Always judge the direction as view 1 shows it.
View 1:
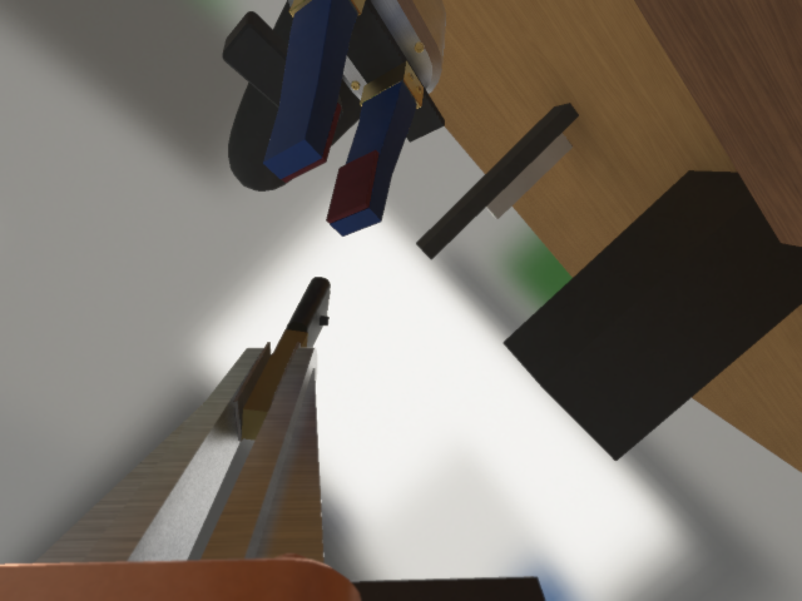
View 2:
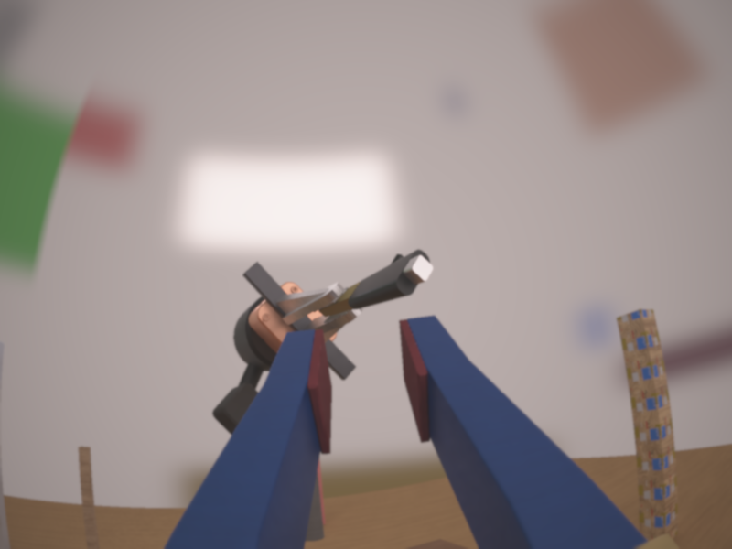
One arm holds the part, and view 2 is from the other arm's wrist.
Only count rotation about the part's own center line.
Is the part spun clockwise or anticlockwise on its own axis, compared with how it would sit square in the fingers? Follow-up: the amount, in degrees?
clockwise, 8 degrees
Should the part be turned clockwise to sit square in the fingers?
no
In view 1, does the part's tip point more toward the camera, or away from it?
away
